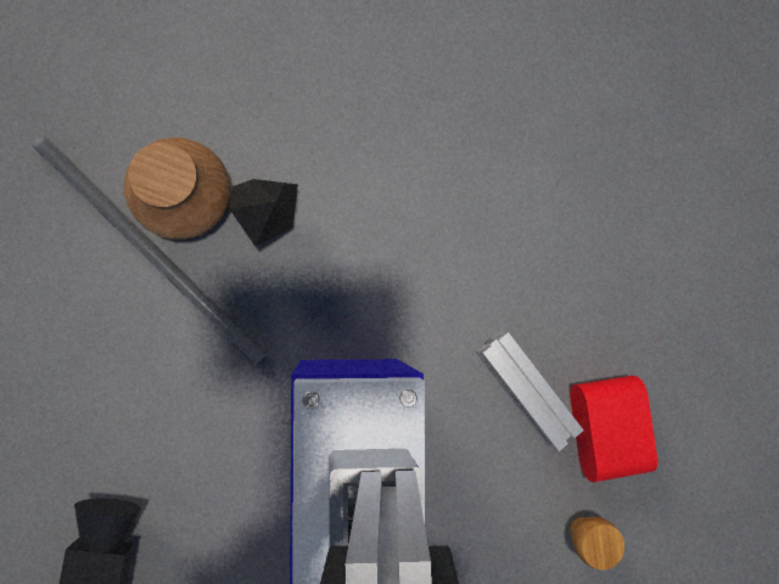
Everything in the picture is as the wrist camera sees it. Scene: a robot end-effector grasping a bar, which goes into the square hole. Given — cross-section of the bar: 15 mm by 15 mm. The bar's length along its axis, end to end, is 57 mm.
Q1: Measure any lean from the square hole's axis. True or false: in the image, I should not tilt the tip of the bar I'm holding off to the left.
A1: False

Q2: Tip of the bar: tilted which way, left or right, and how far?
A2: 6° to the right

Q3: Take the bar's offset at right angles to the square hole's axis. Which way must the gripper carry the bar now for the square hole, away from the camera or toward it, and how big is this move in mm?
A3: Away from the camera, 4.1 mm.

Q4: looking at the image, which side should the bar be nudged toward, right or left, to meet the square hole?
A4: left

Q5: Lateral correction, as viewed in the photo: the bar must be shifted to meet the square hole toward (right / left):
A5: Left

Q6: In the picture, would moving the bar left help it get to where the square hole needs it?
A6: Yes
